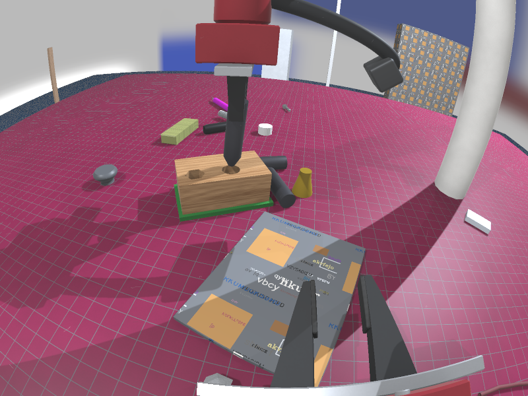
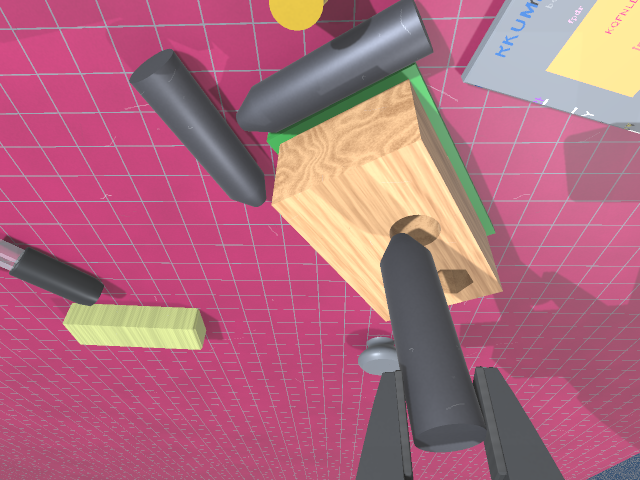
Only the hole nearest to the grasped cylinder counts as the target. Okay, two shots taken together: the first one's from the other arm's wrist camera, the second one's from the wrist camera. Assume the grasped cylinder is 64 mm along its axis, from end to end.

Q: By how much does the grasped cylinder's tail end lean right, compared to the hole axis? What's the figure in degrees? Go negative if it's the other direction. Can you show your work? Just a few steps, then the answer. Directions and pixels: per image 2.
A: Tip at [400, 240]
50 mm back along its center line: [435, 380]
If it were straight, that would be at [418, 388]
The difference has a component of 17.9 px right
At about 4.01 px/mm, that's 17.9 / 4.01 = 4.5 mm
Its tail end leans asin(4.5 / 50) = 5° that way, so its tip points left
Final answer: 5
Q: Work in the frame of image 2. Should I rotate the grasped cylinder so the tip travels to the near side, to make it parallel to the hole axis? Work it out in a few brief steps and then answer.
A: Tip at [400, 240]
50 mm back along its center line: [435, 380]
If it were straight, that would be at [418, 388]
The difference has a component of 5.9 px to the near side
At about 1.51 px/mm, that's 5.9 / 1.51 = 3.9 mm
Its tail end leans asin(3.9 / 50) = 4° that way, so its tip points to the far side
Final answer: yes
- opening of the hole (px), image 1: [231, 169]
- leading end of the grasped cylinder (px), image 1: [231, 164]
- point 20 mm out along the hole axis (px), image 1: [231, 150]
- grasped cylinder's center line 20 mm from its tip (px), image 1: [233, 146]
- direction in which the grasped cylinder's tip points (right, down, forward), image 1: [-0.16, 0.75, 0.64]
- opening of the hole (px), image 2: [414, 232]
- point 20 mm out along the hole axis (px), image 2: [422, 281]
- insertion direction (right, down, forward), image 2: [0.04, -0.76, 0.65]
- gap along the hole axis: 2.7 mm
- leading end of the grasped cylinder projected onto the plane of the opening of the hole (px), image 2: [399, 234]
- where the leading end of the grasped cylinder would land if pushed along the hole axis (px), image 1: [231, 166]
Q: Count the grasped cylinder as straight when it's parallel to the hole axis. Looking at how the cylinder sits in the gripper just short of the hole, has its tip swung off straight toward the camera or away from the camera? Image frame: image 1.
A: Its tip has swung 5° away from the camera.
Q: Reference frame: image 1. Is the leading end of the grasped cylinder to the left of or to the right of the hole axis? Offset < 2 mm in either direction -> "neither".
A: neither
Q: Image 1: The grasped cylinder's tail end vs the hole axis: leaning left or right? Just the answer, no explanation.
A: right
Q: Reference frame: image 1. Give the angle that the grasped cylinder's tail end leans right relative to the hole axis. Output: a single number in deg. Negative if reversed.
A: 4
